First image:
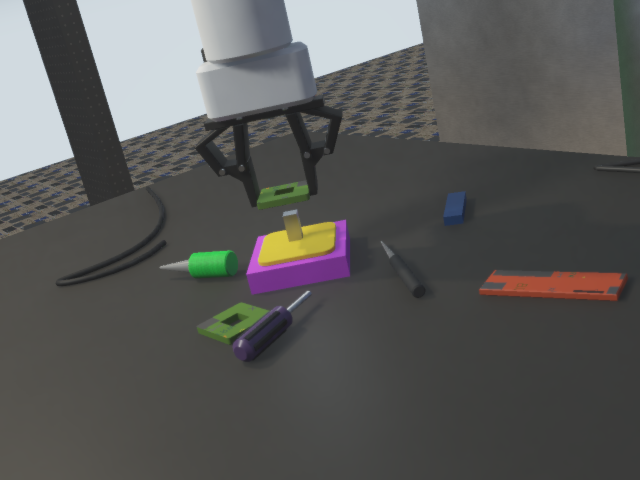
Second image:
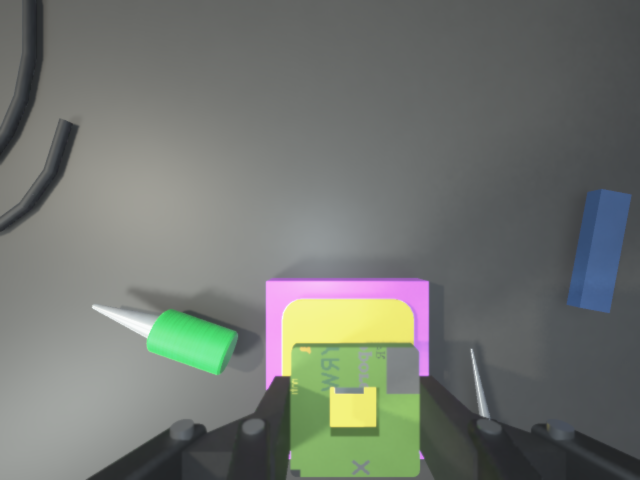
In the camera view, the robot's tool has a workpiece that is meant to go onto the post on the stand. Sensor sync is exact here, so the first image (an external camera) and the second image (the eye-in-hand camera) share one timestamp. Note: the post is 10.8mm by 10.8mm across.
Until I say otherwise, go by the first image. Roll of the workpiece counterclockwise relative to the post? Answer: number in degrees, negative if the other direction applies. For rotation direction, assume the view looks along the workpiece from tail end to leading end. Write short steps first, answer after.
Across its leading end, its midline runs from (260, 202) to (310, 192)
Matched to the post, that would run from (260, 202) to (310, 192)
So it's rolled about 0°
Final answer: 0
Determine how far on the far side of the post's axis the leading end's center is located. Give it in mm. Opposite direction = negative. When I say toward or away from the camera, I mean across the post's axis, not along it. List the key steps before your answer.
The first image: leading end at (285, 197), post at (290, 212)
The second image: leading end at (353, 403), post at (349, 379)
Let g be the gap along the axis, d the offset away from the first image's camera, and s the offset to the right in the first image
s ≈ -0.4 mm
In the first image it looks 12.1 mm out along the axis: 0.96 g + 0.29 d = 12.1
In the second image it looks 7.1 mm out along the axis: 0.42 g - 0.9 d + 0.08 s = 7.1
Solving: g = 13.1 mm, d = -1.8 mm
Final answer: -1.8
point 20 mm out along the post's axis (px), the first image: (284, 188)
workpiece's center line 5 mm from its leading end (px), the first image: (284, 191)
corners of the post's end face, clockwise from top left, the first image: (283, 212), (297, 209), (296, 213), (282, 216)
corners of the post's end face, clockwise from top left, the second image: (334, 364), (363, 364), (363, 394), (334, 394)
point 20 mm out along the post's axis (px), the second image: (356, 409)
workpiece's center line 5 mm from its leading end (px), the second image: (354, 411)
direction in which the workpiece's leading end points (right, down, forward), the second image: [0.00, 0.01, 1.00]
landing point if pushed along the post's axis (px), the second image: (348, 384)
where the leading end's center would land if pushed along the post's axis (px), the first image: (289, 213)
